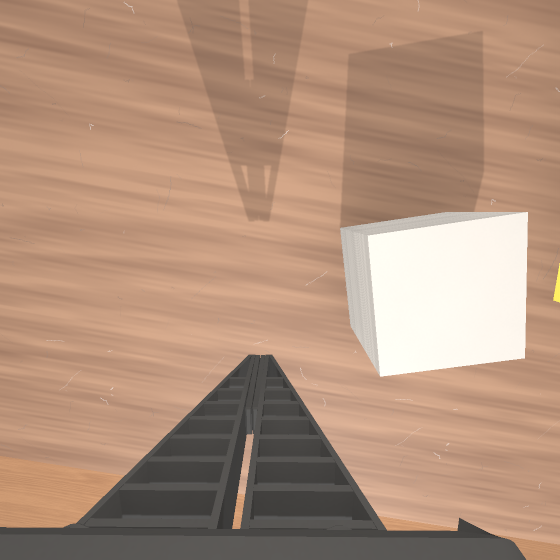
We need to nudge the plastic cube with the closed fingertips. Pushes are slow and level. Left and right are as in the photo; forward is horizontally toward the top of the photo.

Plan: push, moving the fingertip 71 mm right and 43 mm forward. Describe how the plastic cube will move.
It slides, and turns clockwise by about 20° (seen from above).
